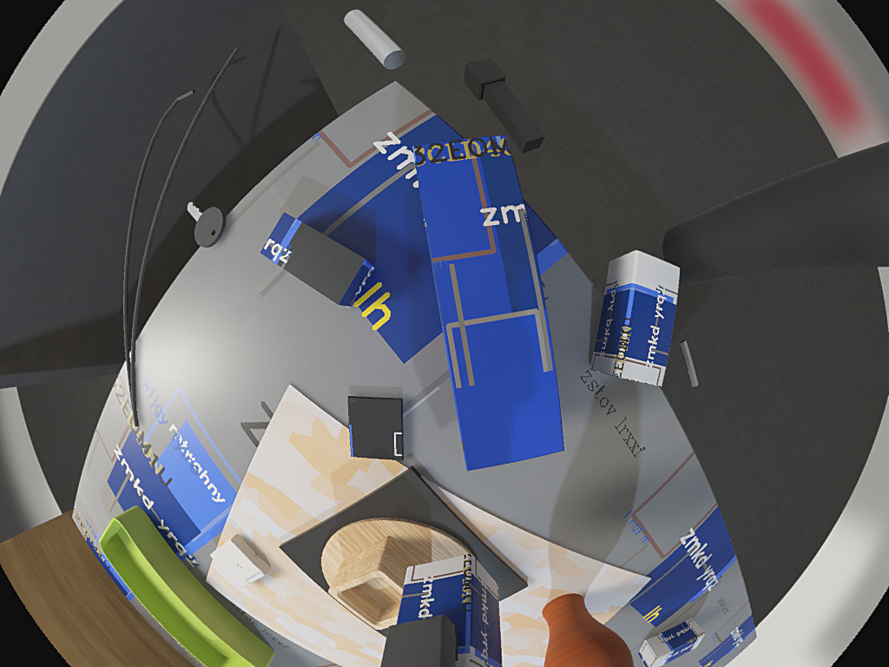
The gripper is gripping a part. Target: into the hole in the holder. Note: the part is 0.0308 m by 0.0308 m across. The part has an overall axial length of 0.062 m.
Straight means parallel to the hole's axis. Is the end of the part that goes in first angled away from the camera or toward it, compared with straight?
toward
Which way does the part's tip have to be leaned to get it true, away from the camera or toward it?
Away
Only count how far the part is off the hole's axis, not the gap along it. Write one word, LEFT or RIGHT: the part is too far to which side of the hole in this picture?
RIGHT
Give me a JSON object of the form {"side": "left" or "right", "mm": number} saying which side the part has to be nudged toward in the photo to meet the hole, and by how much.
{"side": "left", "mm": 34}
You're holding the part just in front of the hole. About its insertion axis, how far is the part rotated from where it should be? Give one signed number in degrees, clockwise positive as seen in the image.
+11°
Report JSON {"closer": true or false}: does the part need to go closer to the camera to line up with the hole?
{"closer": false}
